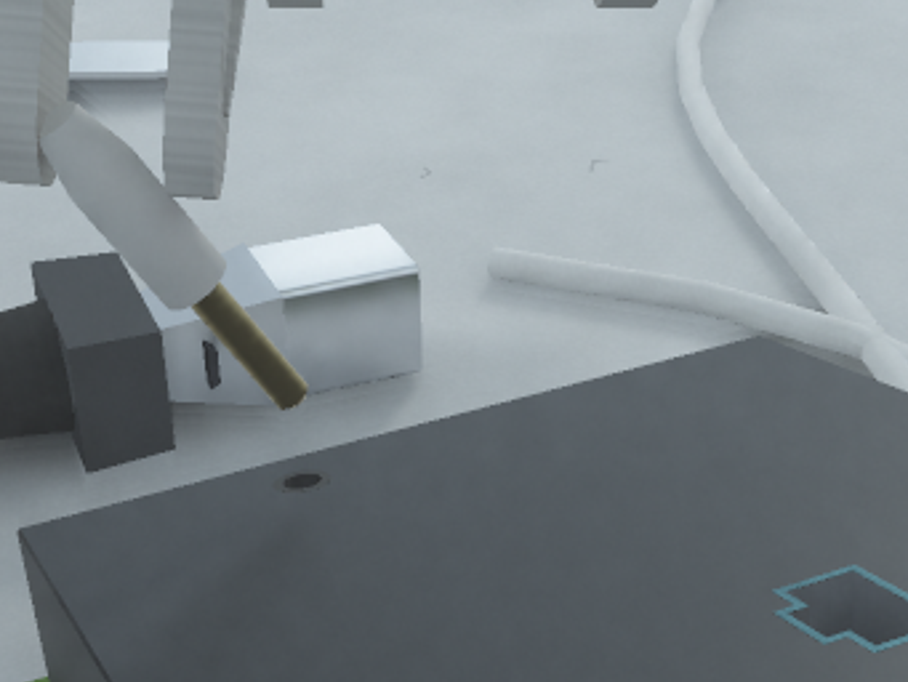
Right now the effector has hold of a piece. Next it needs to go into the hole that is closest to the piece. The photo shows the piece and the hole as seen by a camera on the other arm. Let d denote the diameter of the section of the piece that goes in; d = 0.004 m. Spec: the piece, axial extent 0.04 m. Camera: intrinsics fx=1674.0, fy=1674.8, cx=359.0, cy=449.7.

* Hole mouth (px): (302, 481)
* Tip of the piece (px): (295, 399)
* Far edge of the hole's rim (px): (301, 474)
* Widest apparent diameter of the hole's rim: 39 px
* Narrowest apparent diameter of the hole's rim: 14 px
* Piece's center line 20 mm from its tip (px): (183, 269)
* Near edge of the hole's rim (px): (303, 488)
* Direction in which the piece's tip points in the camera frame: [0.54, 0.63, 0.55]
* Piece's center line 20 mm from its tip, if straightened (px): (268, 215)
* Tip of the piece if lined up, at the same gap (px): (290, 404)
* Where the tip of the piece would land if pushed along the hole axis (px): (306, 475)
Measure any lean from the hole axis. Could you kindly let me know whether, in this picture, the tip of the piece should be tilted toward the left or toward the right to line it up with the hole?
The tip should be tilted toward the left.
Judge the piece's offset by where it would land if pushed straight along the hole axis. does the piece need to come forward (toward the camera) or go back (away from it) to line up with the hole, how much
forward, 1 mm
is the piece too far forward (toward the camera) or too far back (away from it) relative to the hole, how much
too far back, 1 mm
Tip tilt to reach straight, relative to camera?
17° toward the camera.
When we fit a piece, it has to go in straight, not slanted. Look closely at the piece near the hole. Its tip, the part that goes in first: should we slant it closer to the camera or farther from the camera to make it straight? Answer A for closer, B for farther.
A
